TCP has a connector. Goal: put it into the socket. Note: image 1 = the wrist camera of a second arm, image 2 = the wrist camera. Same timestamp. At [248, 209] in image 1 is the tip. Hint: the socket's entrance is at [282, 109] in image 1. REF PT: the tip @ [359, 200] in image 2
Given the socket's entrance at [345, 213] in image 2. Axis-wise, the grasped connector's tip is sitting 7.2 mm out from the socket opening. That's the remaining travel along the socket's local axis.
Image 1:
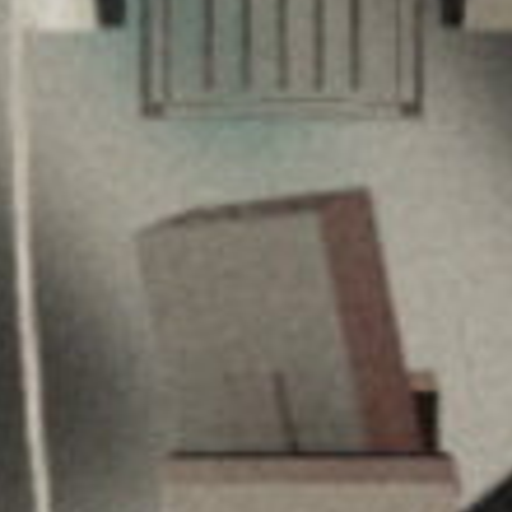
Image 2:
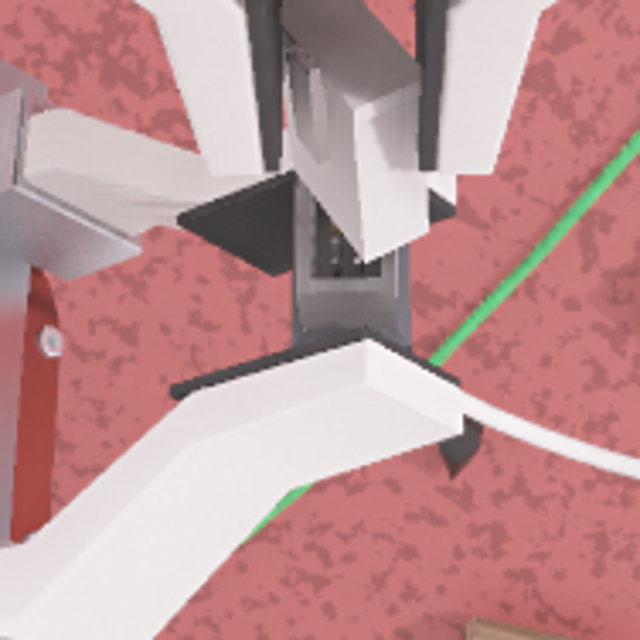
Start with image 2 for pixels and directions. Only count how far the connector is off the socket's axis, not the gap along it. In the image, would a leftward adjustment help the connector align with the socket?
Yes
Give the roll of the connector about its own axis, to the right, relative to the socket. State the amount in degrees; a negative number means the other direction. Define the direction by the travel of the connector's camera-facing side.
30.4
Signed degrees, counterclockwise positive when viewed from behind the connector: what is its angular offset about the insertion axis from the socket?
+30.4
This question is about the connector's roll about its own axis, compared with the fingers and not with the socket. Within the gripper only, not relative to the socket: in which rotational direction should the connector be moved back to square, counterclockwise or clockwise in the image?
Clockwise
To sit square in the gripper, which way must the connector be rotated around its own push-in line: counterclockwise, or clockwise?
It must be rotated clockwise, by 29.8 degrees.
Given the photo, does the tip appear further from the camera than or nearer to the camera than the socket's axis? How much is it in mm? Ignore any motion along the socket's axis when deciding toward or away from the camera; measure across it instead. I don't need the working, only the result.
2.5 mm nearer
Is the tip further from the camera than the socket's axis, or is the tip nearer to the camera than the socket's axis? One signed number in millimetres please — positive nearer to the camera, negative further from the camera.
2.5
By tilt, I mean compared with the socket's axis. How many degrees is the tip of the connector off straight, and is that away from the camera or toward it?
12.1°, toward the camera
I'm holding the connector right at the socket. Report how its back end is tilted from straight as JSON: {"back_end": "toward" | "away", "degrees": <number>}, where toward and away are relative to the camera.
{"back_end": "away", "degrees": 12.1}
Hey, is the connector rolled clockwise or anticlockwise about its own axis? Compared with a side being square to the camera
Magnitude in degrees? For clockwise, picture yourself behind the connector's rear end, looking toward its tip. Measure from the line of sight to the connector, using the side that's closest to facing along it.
26.2° anticlockwise
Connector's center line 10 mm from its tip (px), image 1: [278, 345]
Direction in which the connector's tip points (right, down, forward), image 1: [-0.21, -0.94, -0.26]
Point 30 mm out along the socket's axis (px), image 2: [328, 62]
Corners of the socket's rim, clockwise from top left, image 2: [310, 152], [380, 151], [381, 277], [309, 279]
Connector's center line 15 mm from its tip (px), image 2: [350, 101]
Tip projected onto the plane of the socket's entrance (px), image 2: [362, 232]
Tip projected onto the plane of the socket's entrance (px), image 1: [248, 106]
